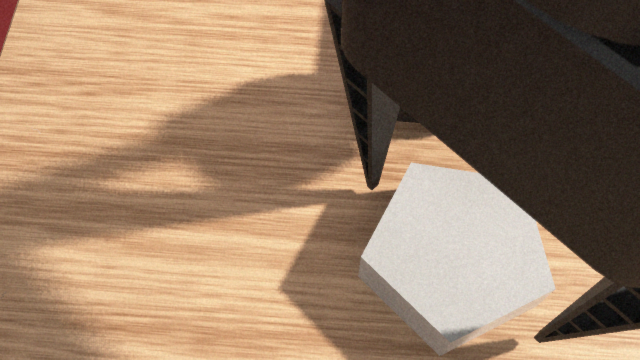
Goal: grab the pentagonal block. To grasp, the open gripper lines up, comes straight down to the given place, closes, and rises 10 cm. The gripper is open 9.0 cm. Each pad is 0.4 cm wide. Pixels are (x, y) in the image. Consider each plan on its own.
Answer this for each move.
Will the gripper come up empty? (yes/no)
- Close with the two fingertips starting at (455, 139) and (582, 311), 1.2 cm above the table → yes
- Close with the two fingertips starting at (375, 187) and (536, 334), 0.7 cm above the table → no
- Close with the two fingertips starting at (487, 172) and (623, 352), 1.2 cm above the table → yes
